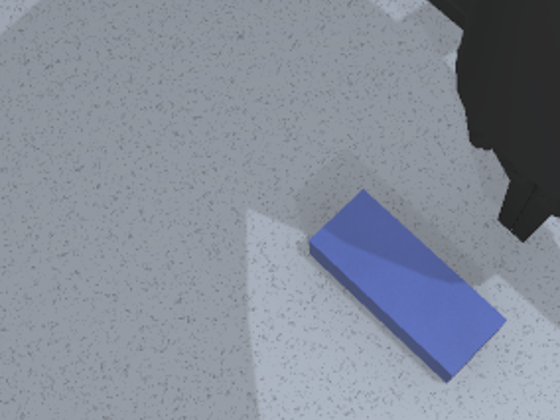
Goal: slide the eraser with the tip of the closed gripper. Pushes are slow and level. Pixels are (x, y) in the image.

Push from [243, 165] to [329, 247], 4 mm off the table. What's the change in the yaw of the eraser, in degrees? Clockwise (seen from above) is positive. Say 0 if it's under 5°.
0
